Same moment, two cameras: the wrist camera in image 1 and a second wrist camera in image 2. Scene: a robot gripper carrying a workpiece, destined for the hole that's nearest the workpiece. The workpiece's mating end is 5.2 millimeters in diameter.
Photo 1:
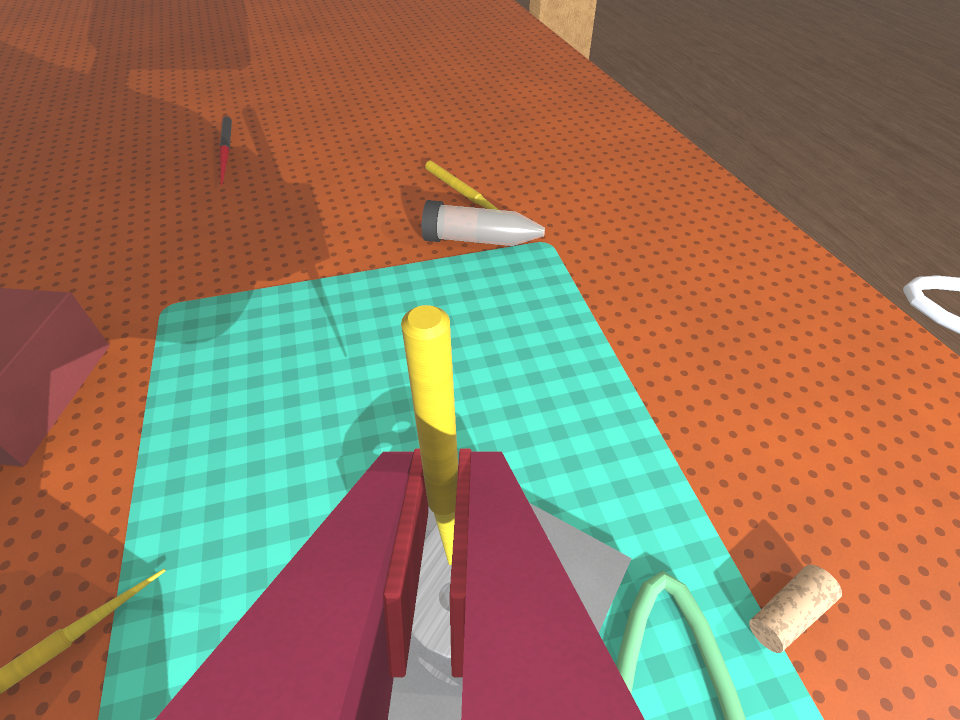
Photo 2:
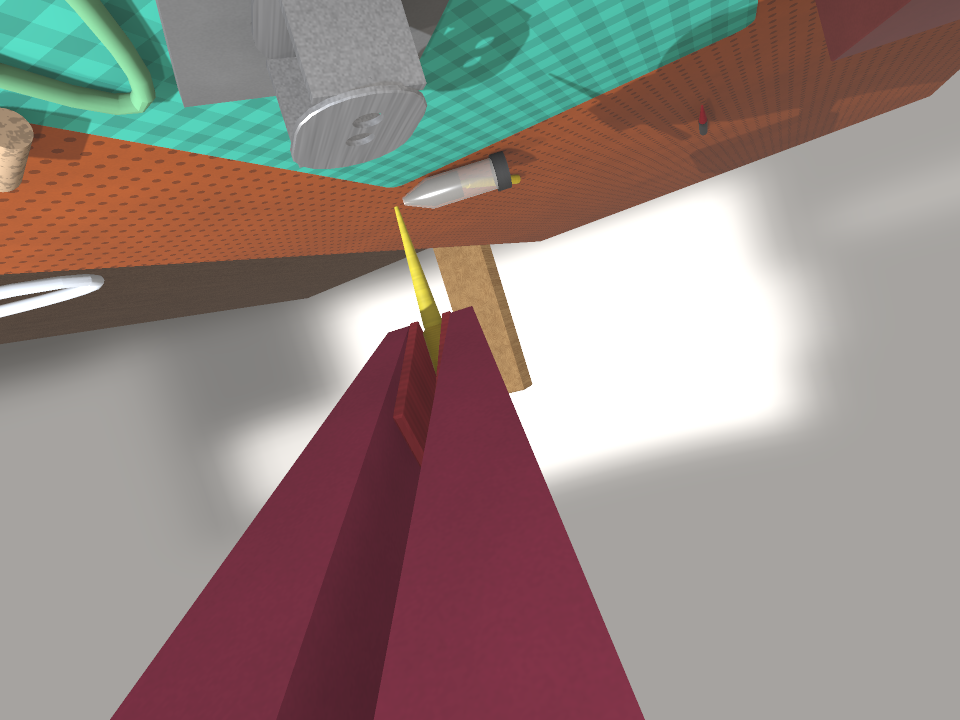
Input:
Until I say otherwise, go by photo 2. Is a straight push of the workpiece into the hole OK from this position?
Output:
Yes. It's lined up and straight, so slide it straight in.
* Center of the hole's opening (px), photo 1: [453, 596]
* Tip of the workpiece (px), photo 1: [450, 563]
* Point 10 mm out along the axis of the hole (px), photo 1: [452, 583]
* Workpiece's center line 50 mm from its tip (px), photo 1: [439, 454]
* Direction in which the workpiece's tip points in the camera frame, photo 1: [0.00, 0.66, 0.75]
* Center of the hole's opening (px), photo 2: [368, 120]
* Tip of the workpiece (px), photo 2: [396, 207]
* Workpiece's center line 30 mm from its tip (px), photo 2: [431, 320]
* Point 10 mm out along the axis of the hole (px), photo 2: [380, 159]
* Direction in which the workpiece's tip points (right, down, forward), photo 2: [-0.30, -0.95, -0.06]
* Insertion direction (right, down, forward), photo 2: [-0.30, -0.95, -0.06]
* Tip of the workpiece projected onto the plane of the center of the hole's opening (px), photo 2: [369, 121]
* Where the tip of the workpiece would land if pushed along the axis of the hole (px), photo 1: [453, 594]

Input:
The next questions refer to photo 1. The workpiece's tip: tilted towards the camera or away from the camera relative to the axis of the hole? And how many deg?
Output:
0°

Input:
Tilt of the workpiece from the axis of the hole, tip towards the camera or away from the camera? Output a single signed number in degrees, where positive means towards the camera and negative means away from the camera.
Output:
0
